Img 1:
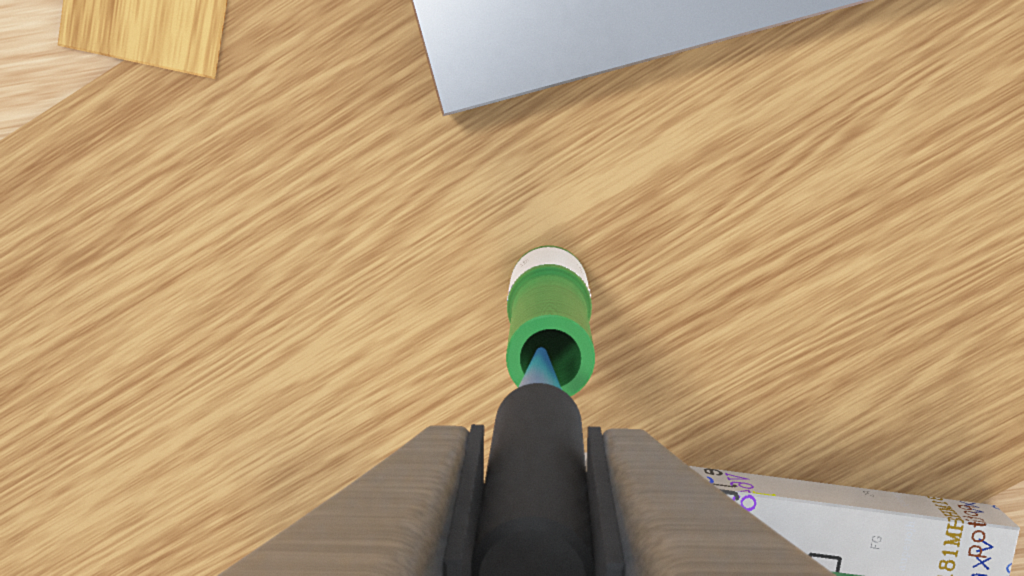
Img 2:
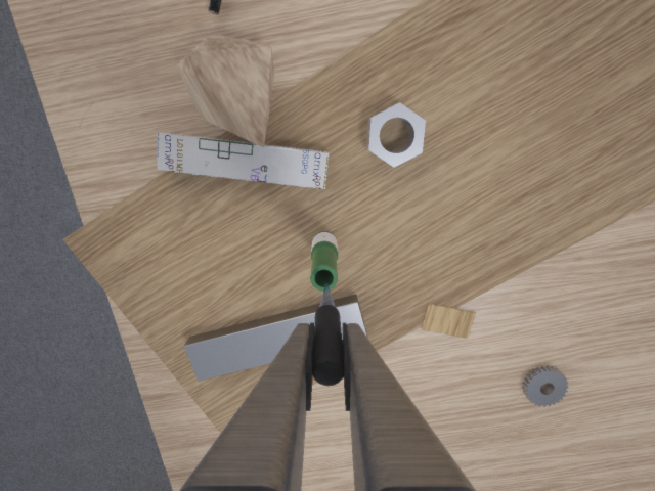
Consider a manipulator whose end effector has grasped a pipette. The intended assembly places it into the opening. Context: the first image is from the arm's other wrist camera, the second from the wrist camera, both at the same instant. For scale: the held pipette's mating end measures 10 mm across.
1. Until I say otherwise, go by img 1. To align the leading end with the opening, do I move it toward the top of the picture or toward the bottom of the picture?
Down
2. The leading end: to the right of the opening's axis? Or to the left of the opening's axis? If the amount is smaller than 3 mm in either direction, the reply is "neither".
neither
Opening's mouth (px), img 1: (550, 358)
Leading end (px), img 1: (541, 352)
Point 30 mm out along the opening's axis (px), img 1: (551, 403)
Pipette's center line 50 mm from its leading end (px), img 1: (537, 437)
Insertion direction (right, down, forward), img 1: [0.03, -0.18, 0.98]
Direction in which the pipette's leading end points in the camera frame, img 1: [0.04, -0.18, 0.98]
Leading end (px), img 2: (326, 284)
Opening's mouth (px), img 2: (324, 278)
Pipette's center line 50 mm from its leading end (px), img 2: (327, 321)
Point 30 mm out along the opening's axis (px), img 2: (323, 297)
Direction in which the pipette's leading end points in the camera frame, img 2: [-0.01, -0.27, 0.96]
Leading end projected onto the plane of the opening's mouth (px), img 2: (326, 282)
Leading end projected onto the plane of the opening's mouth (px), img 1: (541, 346)
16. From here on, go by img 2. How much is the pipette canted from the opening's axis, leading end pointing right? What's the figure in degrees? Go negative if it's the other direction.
0
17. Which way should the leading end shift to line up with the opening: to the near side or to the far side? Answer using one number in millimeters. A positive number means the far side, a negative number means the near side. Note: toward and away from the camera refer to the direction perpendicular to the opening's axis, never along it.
-2.3
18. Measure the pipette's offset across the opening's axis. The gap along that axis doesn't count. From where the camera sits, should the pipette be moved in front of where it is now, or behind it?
in front
